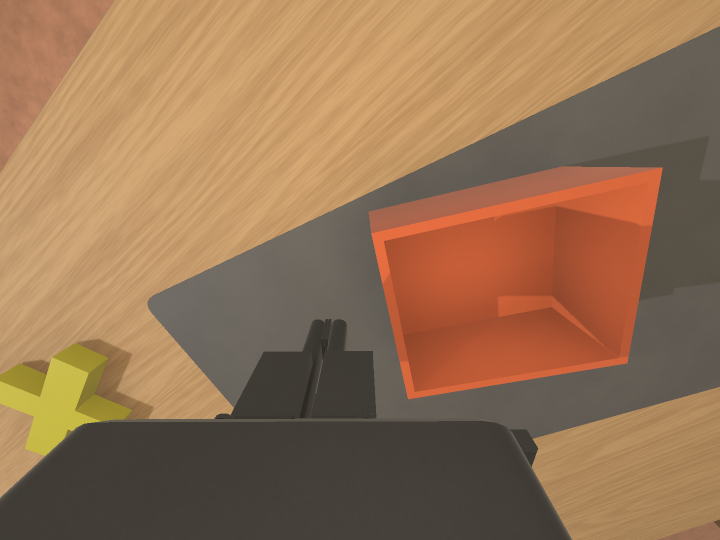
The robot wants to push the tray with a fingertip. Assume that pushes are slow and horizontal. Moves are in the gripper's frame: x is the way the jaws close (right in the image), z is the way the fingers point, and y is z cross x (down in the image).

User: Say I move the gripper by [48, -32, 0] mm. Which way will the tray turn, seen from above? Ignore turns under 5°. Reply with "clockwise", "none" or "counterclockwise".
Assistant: clockwise

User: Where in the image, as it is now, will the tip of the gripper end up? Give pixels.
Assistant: [435, 267]
